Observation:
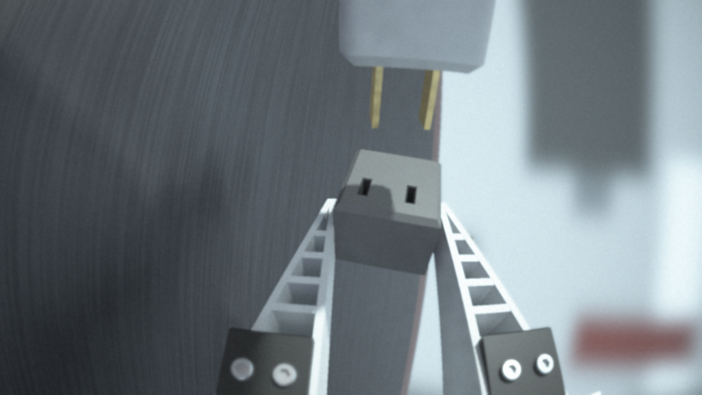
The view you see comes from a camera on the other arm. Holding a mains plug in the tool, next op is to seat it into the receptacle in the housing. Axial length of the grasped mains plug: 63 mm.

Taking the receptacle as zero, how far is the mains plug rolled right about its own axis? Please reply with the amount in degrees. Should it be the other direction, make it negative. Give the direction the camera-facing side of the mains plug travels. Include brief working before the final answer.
Across its leading end, its midline runs from (370, 122) to (426, 124)
Matched to the receptacle, that would run from (370, 119) to (427, 128)
So it's rolled about 16° right
Answer: 16

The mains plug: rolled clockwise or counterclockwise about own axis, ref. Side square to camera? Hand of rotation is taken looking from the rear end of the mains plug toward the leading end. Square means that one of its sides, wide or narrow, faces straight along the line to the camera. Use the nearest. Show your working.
Across its leading end, its midline runs from (370, 122) to (426, 124)
Square to the camera, that would run from (370, 119) to (427, 127)
So it's rolled about 13° counterclockwise
Answer: counterclockwise

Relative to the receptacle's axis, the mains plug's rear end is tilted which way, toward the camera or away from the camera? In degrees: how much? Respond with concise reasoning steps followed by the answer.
If it were straight, the mains plug would be seen about 64° from end-on
It's seen about 64° from end-on
Its rear end leans 64 - 64 = 0°
Answer: 0°

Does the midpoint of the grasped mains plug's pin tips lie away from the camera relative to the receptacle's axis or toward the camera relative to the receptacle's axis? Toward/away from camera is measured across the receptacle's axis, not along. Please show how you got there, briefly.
Leading end at (399, 123), receptacle at (387, 190)
Gap along the axis ≈ 18.4 mm
Pushed straight in, it lands at (391, 182)
Its miss has a component of 8.3 px away from the camera
Scale that way ≈ 2.24 px/mm
Offset = 8.3 / 2.24 = 3.7 mm
Answer: away

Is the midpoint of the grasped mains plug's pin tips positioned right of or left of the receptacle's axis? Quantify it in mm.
right, 0.6 mm

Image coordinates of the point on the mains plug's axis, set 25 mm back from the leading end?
(410, 22)

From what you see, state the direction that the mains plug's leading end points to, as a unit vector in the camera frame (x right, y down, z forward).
[-0.03, 0.76, 0.65]

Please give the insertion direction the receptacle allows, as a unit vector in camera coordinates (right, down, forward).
[-0.03, 0.76, 0.65]

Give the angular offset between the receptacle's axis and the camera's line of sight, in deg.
51°
